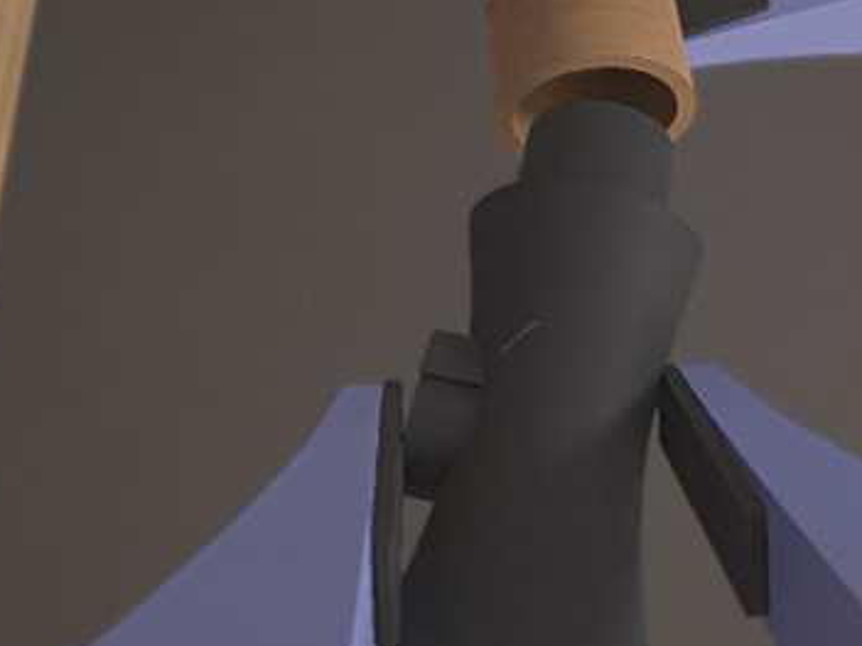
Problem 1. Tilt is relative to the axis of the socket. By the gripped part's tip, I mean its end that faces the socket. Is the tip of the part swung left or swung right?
It's swung right.

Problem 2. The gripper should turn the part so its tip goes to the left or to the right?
So the tip goes to the left.

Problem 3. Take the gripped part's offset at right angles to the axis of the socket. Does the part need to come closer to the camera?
No.

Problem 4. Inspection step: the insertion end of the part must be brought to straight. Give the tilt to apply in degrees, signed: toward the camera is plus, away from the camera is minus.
3°
